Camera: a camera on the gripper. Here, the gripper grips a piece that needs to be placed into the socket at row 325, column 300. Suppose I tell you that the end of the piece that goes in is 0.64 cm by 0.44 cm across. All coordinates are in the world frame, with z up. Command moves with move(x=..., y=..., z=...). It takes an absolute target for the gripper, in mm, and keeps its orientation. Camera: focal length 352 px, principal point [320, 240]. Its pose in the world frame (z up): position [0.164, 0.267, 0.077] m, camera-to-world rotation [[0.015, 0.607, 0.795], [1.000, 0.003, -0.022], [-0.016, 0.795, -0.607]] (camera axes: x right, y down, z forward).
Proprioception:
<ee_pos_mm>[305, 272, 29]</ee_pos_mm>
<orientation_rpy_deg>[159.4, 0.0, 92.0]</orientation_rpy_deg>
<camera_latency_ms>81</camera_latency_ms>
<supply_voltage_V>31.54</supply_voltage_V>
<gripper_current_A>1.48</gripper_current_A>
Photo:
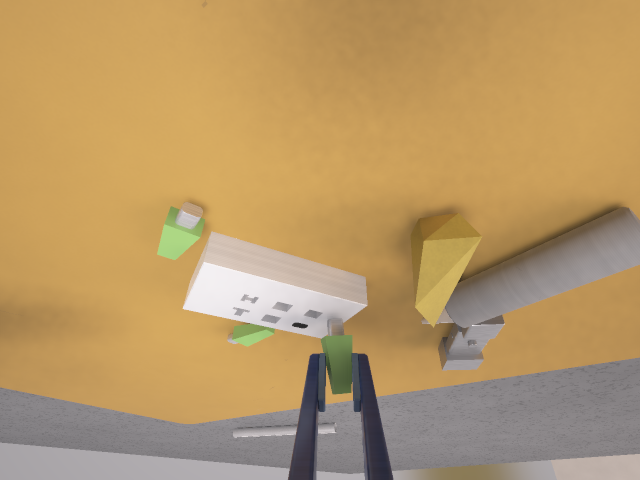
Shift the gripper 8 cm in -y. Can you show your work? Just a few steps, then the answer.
Now at [305, 272, 29]
Move by [0, -80, 0]
x: 305 + 0 = 305
y: 272 - 80 = 192
z: 29 + 0 = 29
Answer: move(x=305, y=192, z=29)
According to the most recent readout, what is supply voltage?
31.54 V
